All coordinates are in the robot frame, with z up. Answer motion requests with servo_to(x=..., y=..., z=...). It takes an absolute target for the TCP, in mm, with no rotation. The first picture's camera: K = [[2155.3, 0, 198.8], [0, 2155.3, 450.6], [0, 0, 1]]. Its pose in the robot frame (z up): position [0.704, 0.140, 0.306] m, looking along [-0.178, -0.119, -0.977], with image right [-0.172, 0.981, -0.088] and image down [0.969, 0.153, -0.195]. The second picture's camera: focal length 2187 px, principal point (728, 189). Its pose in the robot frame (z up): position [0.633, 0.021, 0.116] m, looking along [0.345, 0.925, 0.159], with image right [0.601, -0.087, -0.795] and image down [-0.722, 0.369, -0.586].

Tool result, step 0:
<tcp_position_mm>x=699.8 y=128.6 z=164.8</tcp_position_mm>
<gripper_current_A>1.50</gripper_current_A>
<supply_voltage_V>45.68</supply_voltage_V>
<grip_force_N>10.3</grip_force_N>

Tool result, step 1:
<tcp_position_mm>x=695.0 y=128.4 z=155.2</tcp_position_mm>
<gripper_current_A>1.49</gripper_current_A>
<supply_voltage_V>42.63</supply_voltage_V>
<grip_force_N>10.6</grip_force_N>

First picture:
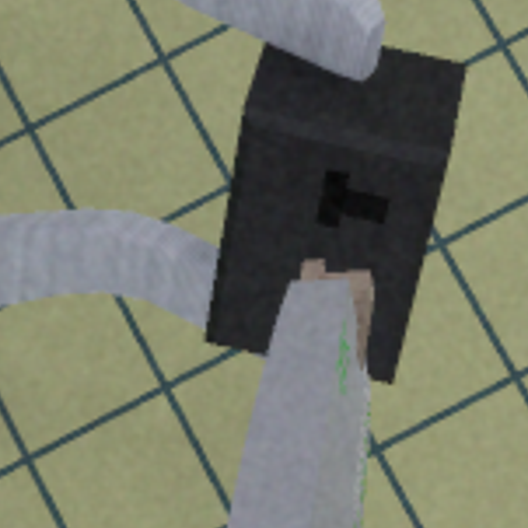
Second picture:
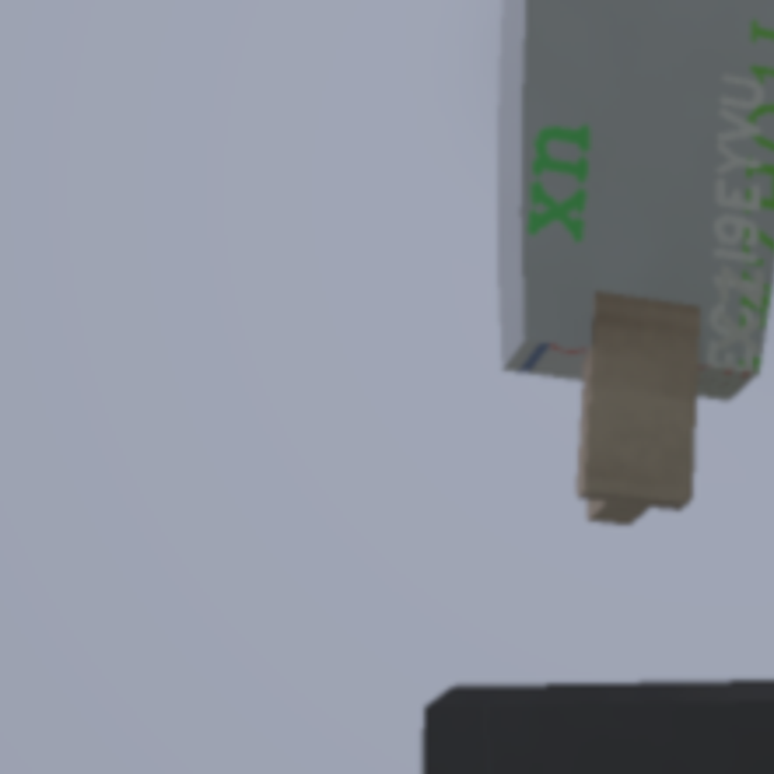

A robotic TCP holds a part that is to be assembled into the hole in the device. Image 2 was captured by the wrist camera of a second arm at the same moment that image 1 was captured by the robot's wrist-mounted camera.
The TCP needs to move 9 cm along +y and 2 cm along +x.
servo_to(x=715.0, y=218.4, z=155.2)

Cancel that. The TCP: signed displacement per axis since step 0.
x=-4.8 y=-0.2 z=-9.6

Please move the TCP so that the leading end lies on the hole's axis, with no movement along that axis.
servo_to(x=694.2, y=128.0, z=156.2)

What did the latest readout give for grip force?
10.6 N
